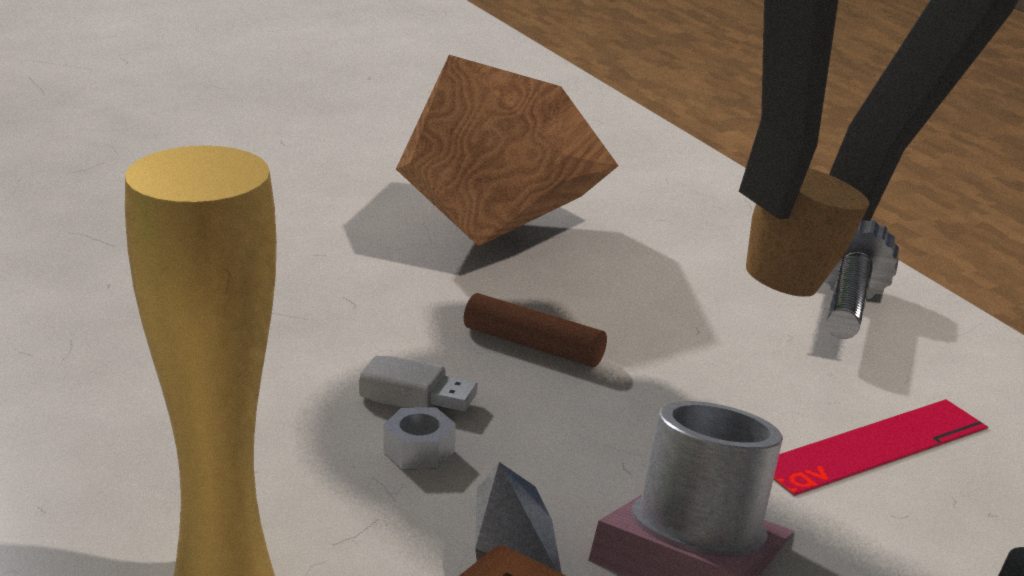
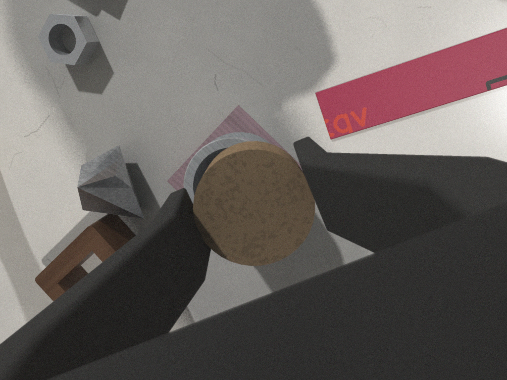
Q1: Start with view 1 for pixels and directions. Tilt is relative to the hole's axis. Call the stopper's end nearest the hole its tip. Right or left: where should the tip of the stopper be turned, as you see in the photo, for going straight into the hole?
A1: right

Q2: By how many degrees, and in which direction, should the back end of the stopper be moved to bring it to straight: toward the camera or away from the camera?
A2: 7°, away from the camera

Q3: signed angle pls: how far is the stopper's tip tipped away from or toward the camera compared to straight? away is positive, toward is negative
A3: +7°

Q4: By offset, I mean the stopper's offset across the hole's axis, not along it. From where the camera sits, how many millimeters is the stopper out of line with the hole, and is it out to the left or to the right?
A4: 7.4 mm, to the right

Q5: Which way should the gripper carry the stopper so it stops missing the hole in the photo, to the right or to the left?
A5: It should carry it to the left.

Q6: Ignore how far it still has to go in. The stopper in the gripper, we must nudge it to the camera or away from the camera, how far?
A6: To the camera, 10.2 mm.

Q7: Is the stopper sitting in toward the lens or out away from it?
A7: out

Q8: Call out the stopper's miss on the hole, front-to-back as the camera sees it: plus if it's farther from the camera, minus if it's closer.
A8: +10.2 mm
